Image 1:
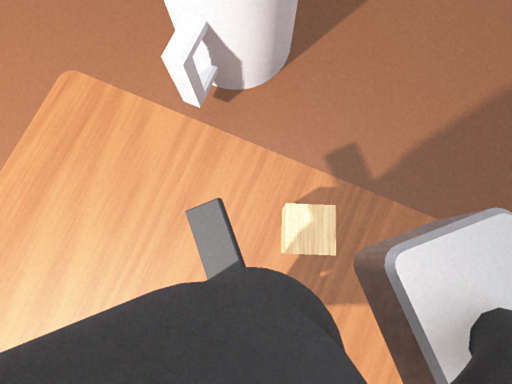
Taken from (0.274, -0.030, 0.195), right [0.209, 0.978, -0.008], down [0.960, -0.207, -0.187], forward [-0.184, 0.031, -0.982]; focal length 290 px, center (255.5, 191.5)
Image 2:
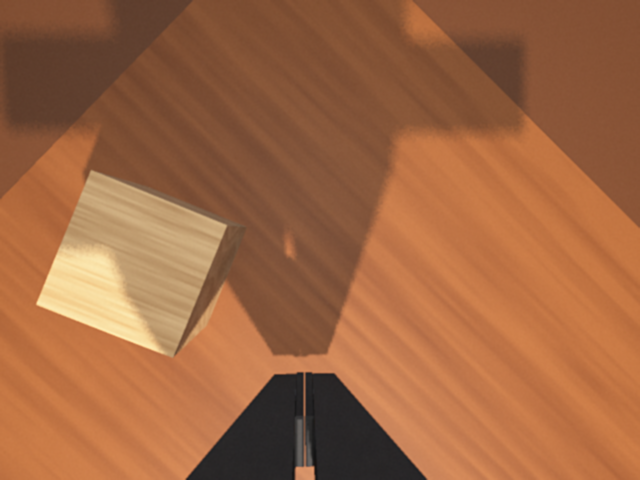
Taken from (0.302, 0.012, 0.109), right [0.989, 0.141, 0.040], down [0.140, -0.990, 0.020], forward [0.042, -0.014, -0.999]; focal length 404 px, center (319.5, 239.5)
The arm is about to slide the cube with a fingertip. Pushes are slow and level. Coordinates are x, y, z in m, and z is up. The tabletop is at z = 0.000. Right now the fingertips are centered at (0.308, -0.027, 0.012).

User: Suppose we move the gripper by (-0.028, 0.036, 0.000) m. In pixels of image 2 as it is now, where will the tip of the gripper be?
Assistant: (207, 229)

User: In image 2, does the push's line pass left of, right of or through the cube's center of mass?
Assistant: Right of it

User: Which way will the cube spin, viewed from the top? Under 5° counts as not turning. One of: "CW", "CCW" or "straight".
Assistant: CCW

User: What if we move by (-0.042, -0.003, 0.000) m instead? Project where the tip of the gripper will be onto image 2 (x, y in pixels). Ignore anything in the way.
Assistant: (127, 382)

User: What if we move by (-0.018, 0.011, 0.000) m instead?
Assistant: (234, 339)
